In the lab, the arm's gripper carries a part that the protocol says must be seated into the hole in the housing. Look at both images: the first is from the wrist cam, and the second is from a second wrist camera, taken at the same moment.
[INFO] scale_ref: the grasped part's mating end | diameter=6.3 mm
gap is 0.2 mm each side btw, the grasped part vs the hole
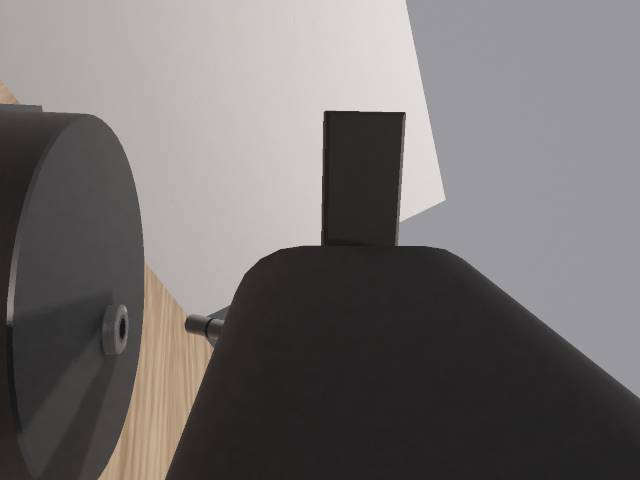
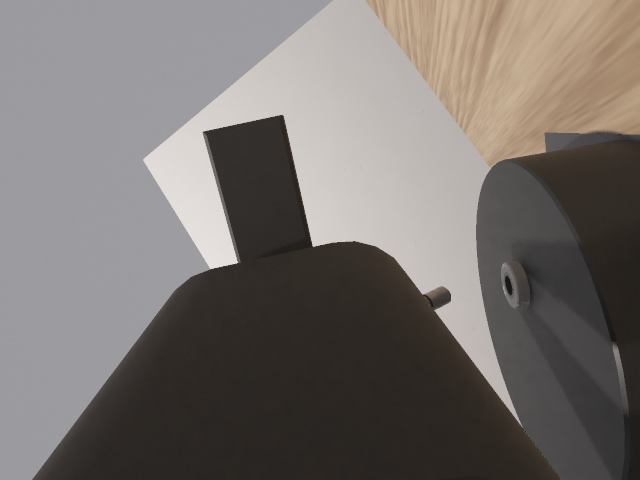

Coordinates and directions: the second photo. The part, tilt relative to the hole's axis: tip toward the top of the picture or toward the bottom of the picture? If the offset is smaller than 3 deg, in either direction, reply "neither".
Up
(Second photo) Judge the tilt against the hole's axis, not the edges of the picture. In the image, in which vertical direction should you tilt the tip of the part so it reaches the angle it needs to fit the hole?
Down
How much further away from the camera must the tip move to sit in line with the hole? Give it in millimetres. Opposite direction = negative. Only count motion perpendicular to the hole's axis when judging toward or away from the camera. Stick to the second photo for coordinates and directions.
-1.1
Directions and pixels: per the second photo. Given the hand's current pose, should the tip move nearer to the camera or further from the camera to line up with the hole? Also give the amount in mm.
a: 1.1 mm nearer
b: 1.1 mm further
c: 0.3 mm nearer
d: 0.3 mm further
a
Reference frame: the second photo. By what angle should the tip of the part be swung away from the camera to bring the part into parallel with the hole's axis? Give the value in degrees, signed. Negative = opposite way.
-30
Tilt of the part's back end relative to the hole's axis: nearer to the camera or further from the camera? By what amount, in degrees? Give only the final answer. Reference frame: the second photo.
Nearer, 30 deg
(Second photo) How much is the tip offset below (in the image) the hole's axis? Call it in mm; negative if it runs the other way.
-0.1
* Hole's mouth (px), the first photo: x=122, y=328
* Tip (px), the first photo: x=188, y=322
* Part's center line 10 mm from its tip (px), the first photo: x=213, y=328
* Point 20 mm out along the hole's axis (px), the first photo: x=185, y=325
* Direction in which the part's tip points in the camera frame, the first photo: [-0.93, -0.10, 0.36]
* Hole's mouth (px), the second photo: x=508, y=285
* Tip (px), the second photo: x=446, y=293
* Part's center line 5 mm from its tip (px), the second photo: x=435, y=299
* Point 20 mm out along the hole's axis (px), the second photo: x=449, y=293
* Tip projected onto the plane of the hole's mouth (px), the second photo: x=507, y=285
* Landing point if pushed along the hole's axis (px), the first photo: x=123, y=326
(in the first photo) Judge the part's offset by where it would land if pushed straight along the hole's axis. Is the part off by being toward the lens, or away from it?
Away from the lens, 0.8 mm.
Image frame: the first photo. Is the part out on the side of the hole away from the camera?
Yes
